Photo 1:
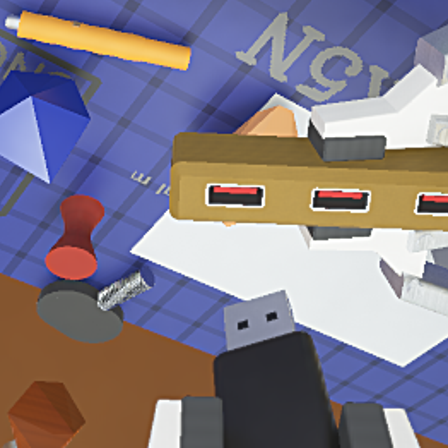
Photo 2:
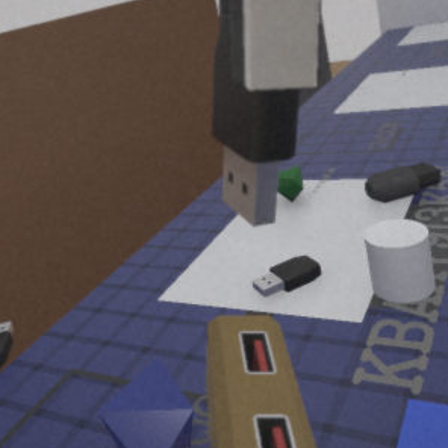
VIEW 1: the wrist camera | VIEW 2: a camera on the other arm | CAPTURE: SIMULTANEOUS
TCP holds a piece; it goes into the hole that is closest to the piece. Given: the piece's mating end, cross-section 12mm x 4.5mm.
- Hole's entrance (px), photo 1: (235, 195)
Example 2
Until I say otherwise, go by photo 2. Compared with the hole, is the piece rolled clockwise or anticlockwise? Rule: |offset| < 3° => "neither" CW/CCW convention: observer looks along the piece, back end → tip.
Anticlockwise
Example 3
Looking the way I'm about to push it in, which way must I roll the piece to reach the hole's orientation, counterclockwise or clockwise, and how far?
Clockwise, 21°.
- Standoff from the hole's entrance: 30.2 mm
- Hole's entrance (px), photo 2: (256, 351)
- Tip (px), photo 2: (247, 211)
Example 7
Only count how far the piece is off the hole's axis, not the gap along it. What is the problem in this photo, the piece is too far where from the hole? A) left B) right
A
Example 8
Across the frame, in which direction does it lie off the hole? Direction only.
left
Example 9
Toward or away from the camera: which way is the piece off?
Toward the camera
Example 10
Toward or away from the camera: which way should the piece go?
Away from the camera
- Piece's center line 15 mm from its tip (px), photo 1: (268, 373)
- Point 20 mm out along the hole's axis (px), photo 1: (240, 254)
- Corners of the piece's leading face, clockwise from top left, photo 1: (222, 306), (284, 288), (291, 306), (230, 324)
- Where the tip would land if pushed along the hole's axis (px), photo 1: (246, 209)
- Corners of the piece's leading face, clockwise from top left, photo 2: (221, 200), (243, 197), (276, 223), (252, 227)
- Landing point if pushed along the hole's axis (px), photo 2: (240, 360)
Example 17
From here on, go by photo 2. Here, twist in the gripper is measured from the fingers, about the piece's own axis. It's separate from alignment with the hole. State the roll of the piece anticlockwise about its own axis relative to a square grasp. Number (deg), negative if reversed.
21
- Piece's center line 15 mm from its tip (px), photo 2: (252, 130)
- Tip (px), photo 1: (257, 306)
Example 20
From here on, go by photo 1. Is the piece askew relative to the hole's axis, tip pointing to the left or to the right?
Left
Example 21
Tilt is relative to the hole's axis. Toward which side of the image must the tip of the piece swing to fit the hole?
Right
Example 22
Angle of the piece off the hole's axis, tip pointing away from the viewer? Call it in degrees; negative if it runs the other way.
0
